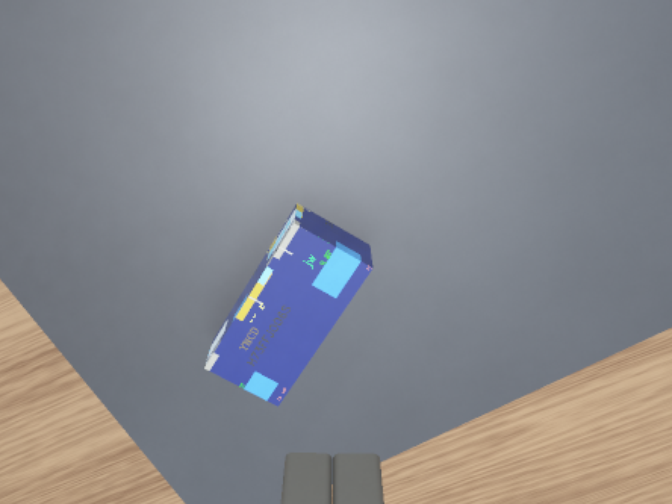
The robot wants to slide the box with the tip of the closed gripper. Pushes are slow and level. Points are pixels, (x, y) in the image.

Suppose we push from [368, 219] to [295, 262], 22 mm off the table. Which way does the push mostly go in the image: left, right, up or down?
left

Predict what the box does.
It slides, and turns counterclockwise by about 15° (seen from above).
